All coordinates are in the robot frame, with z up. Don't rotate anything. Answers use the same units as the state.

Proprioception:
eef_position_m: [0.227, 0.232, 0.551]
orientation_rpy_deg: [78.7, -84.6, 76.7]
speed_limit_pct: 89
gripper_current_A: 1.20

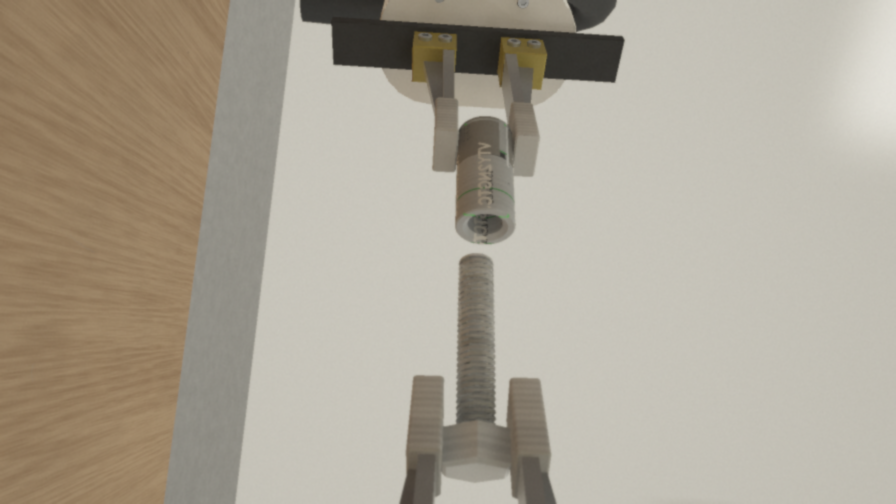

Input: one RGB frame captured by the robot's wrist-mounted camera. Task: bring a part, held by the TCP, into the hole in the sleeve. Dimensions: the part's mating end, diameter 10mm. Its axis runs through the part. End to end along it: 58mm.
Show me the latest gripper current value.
1.20 A
